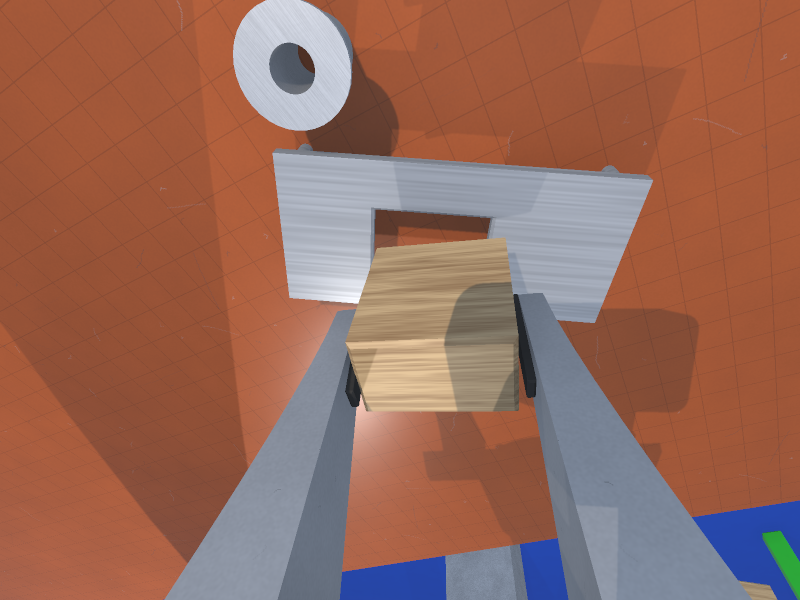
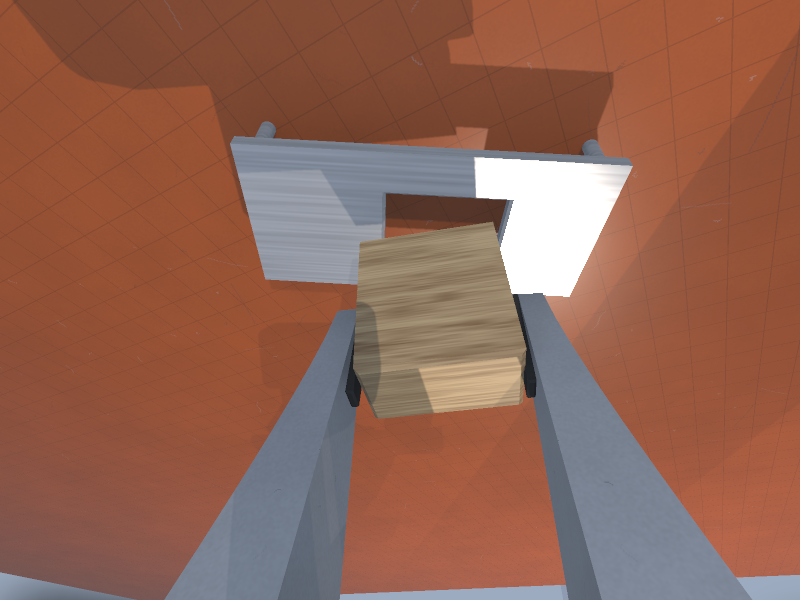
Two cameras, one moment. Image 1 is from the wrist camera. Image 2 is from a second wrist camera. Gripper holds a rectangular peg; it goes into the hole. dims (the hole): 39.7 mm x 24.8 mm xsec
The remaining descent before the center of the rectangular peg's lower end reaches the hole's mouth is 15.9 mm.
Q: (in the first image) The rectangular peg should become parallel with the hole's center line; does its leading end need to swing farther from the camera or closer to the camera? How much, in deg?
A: 0°
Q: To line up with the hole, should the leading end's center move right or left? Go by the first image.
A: Left
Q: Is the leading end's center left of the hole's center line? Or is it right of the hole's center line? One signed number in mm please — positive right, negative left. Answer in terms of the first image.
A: +4.6
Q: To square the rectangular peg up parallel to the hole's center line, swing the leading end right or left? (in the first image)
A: Left
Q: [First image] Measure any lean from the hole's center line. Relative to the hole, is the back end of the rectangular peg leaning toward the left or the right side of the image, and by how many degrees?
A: Toward the left side, 4 degrees
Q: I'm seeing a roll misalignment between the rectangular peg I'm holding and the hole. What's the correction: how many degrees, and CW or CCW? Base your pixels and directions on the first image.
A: 12° CW
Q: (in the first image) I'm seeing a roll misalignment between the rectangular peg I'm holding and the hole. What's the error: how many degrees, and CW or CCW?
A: 12° CCW
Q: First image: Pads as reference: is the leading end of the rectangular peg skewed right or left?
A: Right
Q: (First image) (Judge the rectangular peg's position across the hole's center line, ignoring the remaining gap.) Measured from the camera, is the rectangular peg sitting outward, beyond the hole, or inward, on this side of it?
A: Outward
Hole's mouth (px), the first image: [429, 247]
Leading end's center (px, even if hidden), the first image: [443, 274]
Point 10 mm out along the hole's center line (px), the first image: [429, 262]
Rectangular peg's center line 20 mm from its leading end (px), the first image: [440, 312]
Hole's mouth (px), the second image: [443, 229]
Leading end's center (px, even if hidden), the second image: [429, 259]
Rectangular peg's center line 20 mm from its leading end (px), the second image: [434, 307]
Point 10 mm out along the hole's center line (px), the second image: [444, 249]
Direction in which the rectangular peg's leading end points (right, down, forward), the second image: [-0.02, -0.75, 0.67]
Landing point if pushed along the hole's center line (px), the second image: [429, 227]
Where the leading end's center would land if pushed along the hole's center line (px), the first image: [442, 249]
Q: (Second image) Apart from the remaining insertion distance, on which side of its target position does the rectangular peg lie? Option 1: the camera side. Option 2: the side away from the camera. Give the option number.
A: 1
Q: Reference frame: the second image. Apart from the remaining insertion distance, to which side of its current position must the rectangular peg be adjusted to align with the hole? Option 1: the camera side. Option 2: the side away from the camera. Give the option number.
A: 2
